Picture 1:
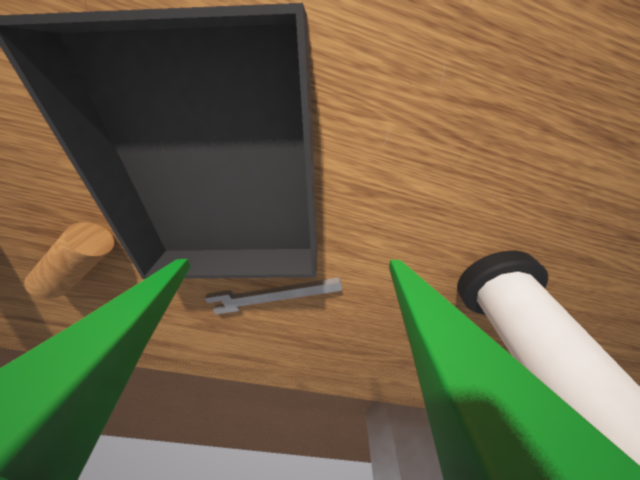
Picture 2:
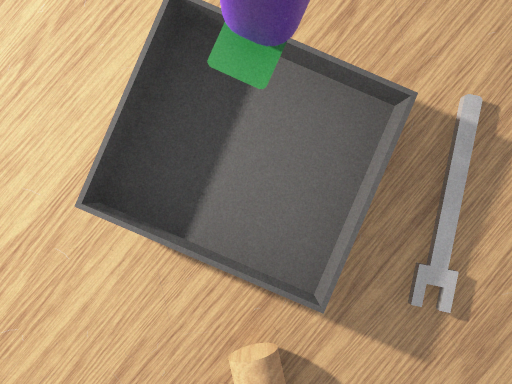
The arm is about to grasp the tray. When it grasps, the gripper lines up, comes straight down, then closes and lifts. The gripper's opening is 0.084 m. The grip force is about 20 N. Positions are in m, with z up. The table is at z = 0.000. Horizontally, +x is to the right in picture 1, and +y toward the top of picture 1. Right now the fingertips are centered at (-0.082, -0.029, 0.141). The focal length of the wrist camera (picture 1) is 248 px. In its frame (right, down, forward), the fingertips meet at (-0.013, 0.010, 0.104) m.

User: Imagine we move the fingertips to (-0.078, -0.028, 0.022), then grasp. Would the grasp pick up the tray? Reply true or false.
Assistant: true
